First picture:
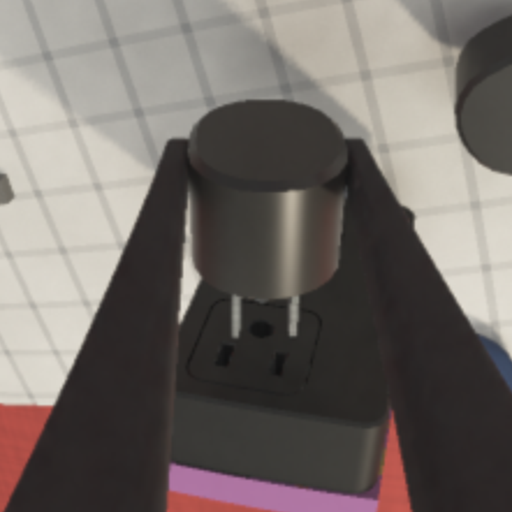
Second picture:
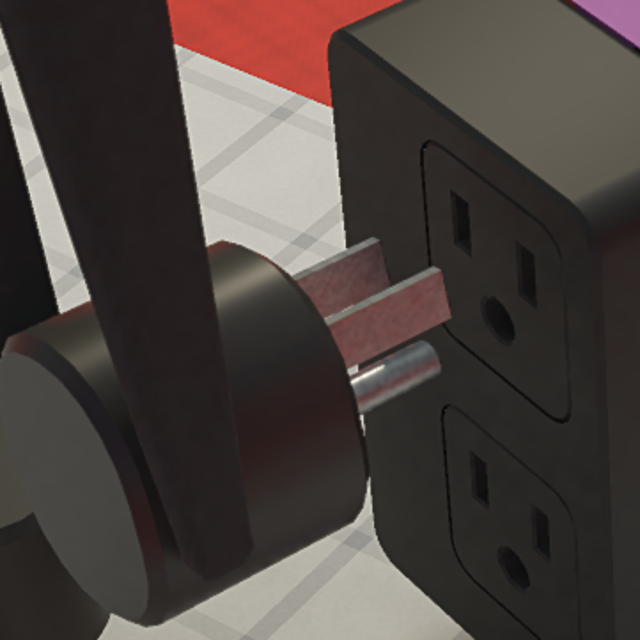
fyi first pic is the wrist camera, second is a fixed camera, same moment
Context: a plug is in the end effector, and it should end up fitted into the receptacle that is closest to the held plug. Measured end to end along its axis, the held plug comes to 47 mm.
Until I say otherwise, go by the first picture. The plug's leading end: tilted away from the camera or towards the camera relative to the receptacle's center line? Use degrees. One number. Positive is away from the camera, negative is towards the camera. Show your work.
Leading end at [263, 313]
30 mm back along its center line: [265, 207]
If it were straight, that would be at [266, 206]
The difference has a component of 1.6 px towards the camera
At about 2.63 px/mm, that's 1.6 / 2.63 = 0.6 mm
Its back end leans asin(0.6 / 30) = 1° that way, so its leading end points away from the camera
=> 1
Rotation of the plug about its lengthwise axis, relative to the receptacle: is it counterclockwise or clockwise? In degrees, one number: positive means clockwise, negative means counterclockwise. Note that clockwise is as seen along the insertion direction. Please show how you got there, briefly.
Across its leading end, its midline runs from [232, 313] to [293, 313]
Matched to the receptacle, that would run from [233, 308] to [293, 318]
So it's rolled about 14° counterclockwise
=> -14
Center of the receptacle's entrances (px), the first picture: [256, 344]
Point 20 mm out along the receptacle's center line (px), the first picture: [257, 279]
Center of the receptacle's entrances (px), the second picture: [495, 282]
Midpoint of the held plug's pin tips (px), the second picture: [422, 313]
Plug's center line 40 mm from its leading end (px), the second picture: [129, 459]
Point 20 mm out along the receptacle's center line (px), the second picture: [357, 354]
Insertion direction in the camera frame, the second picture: [0.75, -0.41, 0.52]
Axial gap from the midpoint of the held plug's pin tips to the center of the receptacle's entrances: 9.7 mm
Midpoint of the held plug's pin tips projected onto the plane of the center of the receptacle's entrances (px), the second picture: [488, 279]
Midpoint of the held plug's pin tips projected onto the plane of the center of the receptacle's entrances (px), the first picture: [262, 344]
